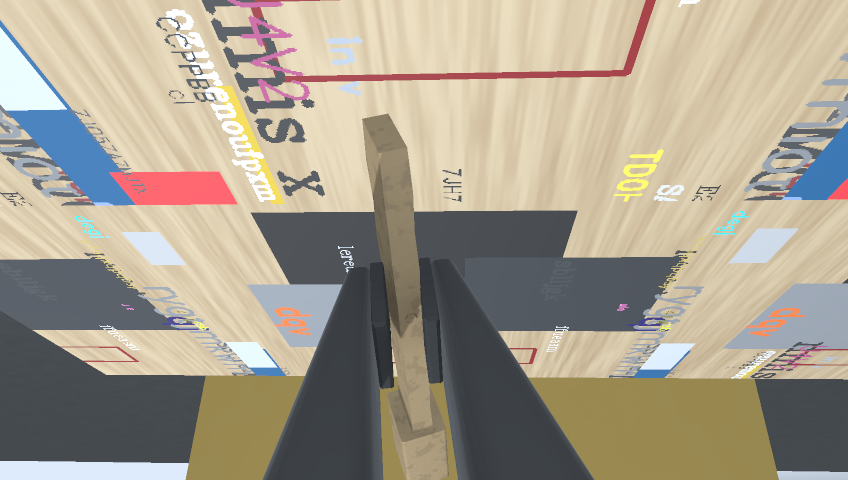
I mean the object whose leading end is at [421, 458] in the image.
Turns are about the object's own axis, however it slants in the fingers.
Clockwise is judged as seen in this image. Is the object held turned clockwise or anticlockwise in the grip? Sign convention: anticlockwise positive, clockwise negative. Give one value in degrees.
12
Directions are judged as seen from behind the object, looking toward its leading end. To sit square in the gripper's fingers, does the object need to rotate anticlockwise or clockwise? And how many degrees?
clockwise, 12 degrees
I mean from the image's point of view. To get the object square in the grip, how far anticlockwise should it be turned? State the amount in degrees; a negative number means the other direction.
-12
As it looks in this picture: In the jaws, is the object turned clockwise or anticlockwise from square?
anticlockwise
